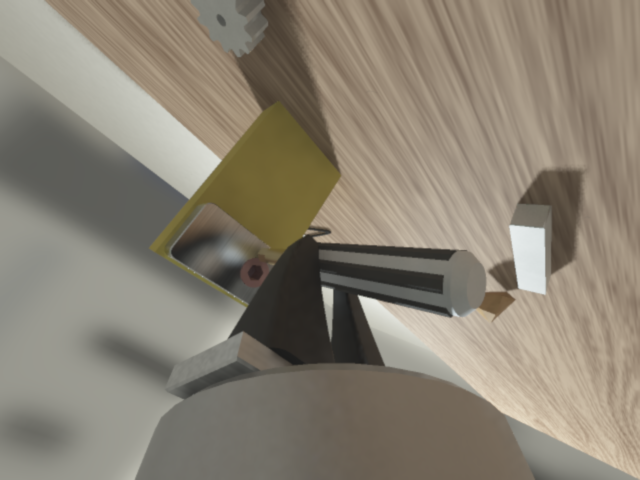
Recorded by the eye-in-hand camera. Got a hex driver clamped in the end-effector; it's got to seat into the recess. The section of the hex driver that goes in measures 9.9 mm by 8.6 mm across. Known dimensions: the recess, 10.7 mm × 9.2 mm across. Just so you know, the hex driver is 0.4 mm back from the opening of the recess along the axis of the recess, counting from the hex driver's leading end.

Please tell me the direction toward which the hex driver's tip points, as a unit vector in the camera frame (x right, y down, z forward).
[-0.63, -0.03, 0.77]

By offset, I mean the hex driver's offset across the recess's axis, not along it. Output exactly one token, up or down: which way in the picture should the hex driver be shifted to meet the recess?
down

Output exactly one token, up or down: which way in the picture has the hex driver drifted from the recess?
up

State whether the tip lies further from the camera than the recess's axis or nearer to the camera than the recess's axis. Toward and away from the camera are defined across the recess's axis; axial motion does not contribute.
further

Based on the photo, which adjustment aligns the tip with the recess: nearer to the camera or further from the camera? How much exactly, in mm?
1.6 mm nearer

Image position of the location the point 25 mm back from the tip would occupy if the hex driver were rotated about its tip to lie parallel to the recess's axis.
(284, 259)

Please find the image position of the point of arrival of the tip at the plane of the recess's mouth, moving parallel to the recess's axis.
(263, 254)

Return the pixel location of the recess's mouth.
(255, 272)

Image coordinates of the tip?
(264, 254)

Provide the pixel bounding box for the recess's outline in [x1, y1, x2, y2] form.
[247, 265, 263, 280]

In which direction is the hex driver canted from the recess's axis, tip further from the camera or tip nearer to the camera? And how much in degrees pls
1° nearer

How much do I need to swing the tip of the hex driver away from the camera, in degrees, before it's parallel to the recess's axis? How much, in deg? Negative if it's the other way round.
1

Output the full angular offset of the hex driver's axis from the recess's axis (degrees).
3
